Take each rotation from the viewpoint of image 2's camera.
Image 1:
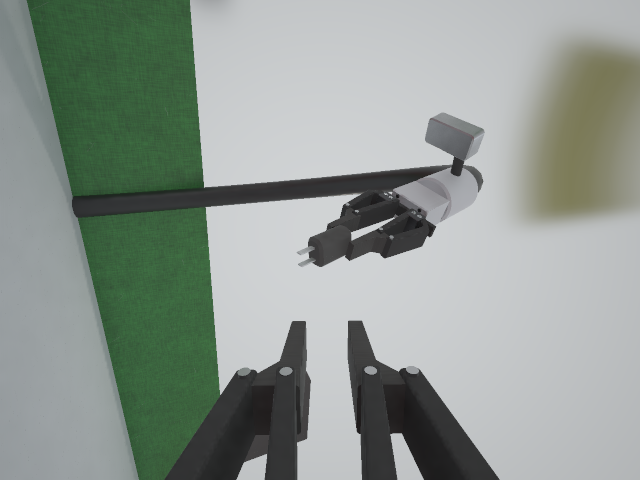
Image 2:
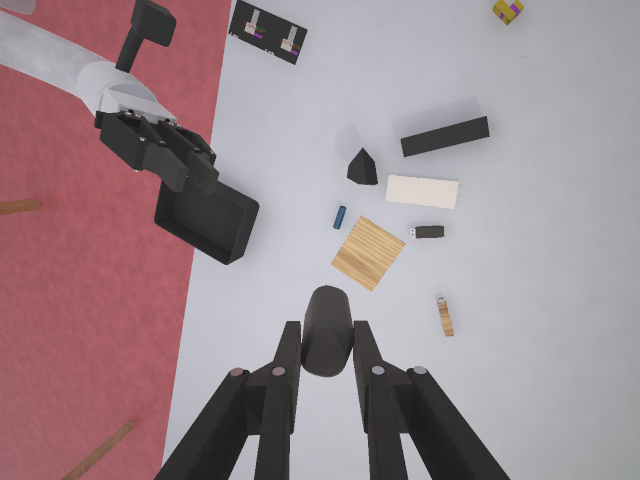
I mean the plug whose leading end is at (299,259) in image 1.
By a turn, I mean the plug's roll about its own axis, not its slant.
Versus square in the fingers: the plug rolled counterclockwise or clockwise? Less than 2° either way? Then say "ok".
clockwise

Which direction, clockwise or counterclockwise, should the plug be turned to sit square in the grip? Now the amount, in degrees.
18.8° counterclockwise
